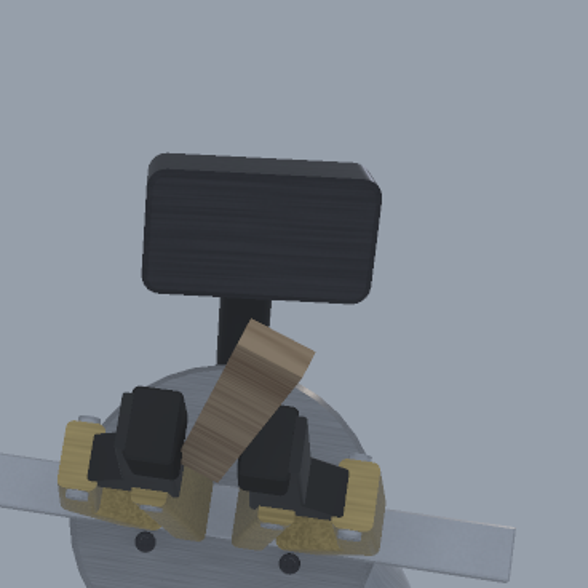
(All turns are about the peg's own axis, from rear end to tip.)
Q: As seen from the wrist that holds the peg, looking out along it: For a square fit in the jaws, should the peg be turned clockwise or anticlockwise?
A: Clockwise
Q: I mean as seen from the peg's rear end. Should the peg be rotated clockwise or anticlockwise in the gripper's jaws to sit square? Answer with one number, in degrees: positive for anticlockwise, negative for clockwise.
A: -18.5
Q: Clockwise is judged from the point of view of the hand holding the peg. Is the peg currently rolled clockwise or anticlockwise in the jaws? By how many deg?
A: Anticlockwise, 18.5°
